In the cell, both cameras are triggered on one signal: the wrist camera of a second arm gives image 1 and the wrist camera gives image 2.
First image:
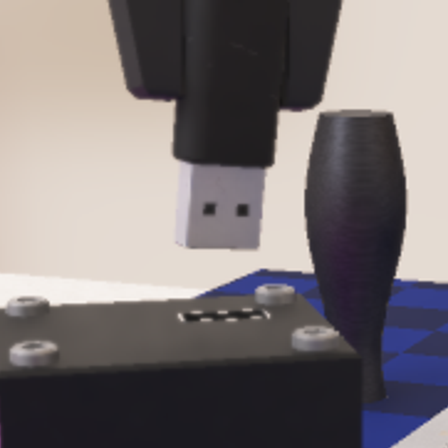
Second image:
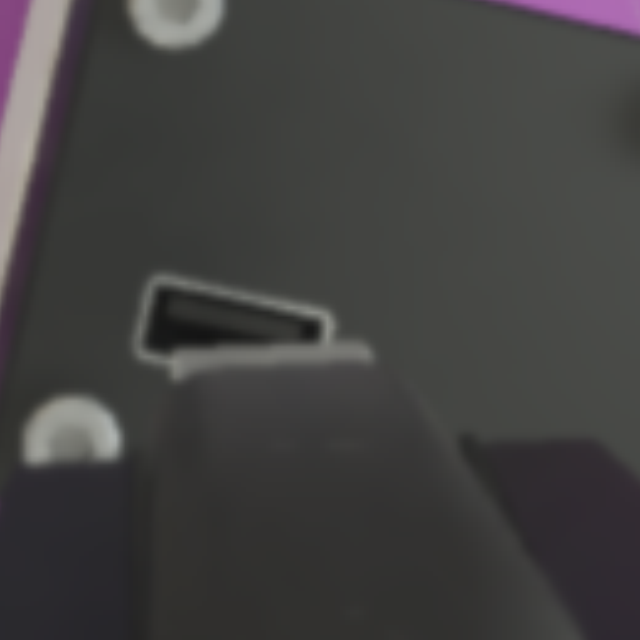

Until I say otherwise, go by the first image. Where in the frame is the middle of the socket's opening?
(223,315)

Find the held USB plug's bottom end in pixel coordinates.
(216,246)

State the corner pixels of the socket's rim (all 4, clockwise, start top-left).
(180,314), (262,310), (268,317), (184,321)

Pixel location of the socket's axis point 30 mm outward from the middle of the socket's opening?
(217,105)

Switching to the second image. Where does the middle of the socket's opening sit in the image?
(233,334)

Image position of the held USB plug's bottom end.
(271,380)

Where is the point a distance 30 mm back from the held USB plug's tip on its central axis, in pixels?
(327,559)

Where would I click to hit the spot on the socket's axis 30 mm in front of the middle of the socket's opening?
(335,483)

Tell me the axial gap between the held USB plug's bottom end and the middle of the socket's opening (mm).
10.2 mm

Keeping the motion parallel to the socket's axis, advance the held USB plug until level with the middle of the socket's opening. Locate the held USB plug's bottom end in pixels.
(242,340)

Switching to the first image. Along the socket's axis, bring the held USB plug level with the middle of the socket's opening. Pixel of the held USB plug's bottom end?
(218,315)

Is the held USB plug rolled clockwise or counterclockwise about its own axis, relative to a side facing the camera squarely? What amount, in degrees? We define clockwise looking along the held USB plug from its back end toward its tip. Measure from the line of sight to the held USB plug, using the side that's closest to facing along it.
counterclockwise, 25°

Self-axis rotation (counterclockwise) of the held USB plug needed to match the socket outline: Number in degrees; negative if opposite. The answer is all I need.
-16

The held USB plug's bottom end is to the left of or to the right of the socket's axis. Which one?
left

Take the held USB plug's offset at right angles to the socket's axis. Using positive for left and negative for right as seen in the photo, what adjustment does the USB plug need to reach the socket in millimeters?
-0.8 mm

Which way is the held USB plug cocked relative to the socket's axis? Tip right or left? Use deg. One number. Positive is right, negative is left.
-7

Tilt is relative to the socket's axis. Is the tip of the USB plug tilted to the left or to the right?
The tip is tilted to the left.

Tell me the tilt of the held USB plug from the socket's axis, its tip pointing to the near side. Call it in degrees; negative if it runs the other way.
1
